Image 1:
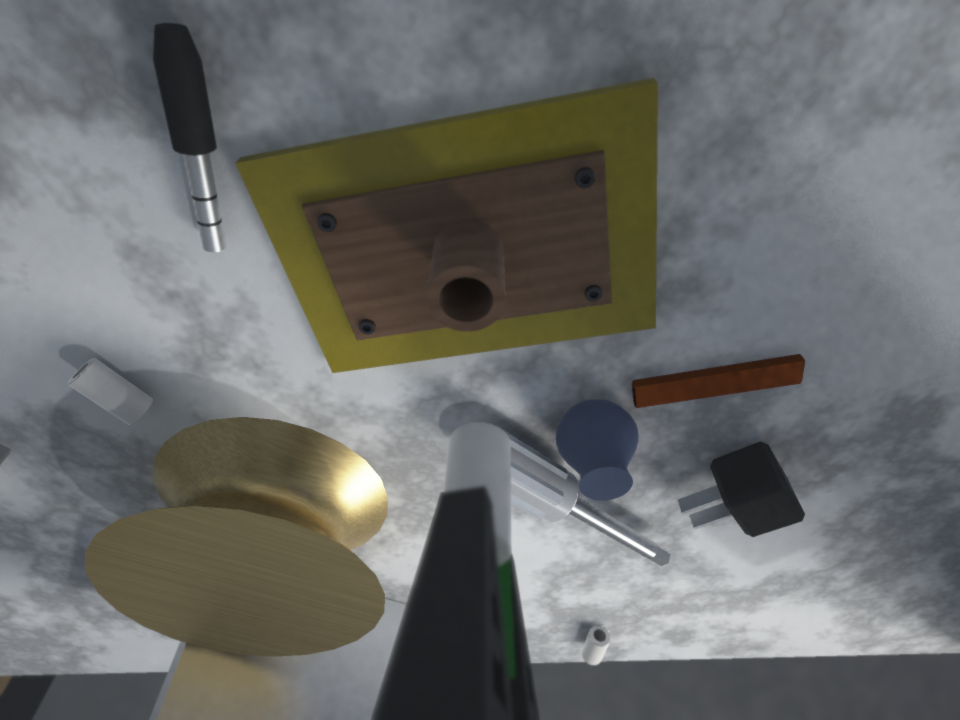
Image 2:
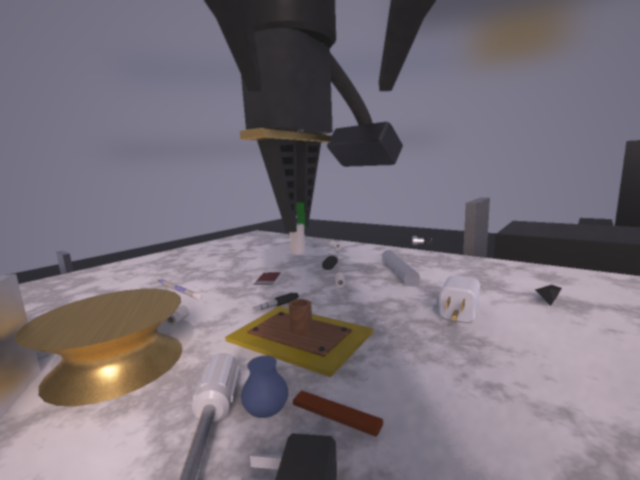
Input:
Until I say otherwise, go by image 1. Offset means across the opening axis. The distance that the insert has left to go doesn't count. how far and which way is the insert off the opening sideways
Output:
4 mm right

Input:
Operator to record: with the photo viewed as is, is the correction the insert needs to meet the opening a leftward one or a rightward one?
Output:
Leftward

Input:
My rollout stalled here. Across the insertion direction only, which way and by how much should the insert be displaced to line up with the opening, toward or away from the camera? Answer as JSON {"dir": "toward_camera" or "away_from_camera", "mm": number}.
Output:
{"dir": "toward_camera", "mm": 1}

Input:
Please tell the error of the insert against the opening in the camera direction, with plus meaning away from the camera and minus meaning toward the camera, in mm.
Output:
+1 mm

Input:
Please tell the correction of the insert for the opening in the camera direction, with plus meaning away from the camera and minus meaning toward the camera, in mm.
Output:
-1 mm
